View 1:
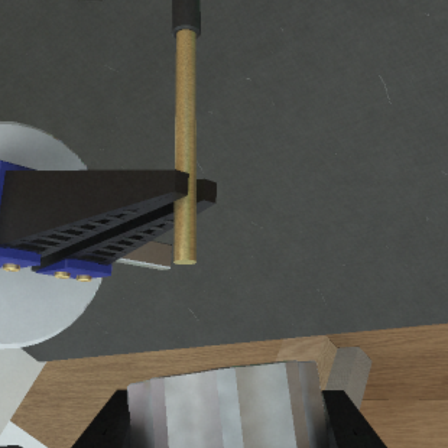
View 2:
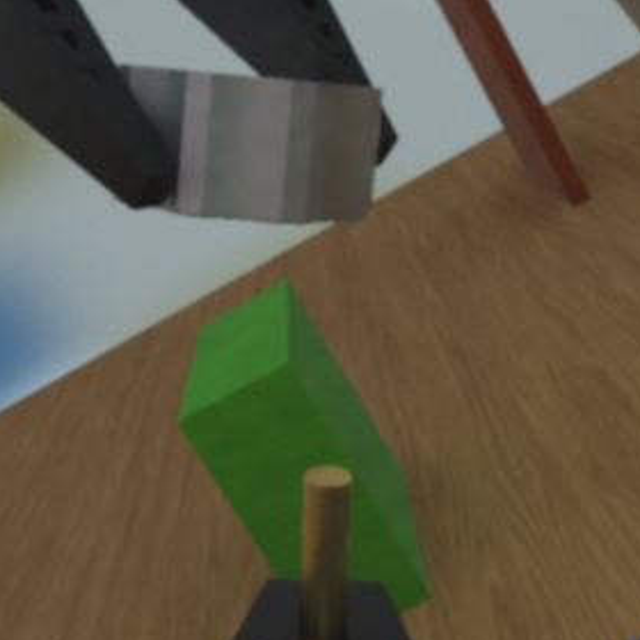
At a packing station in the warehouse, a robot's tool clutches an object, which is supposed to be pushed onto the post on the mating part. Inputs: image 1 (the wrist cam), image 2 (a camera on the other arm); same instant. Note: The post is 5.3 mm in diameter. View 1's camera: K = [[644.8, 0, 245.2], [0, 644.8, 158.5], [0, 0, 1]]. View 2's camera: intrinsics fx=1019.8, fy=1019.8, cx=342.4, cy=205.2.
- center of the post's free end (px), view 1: [185, 262]
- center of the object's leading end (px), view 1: [223, 373]
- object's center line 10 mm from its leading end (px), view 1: [229, 432]
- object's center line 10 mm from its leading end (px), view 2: [247, 126]
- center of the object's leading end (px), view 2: [241, 203]
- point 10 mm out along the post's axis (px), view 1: [184, 305]
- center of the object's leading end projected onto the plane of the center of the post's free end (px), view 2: [239, 396]
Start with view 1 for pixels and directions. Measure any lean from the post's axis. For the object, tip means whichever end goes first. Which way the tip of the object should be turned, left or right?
It should be turned to the right.
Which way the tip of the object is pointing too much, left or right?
It points too much to the left.
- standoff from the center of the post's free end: 26.4 mm
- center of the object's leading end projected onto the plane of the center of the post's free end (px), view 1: [220, 233]
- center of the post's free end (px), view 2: [328, 476]
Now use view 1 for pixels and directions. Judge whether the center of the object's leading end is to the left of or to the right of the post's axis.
right
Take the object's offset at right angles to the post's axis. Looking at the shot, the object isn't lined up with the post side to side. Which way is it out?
Right
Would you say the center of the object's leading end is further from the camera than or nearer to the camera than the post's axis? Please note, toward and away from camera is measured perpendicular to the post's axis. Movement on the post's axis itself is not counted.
nearer
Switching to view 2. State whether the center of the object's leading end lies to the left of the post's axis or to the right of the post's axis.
left
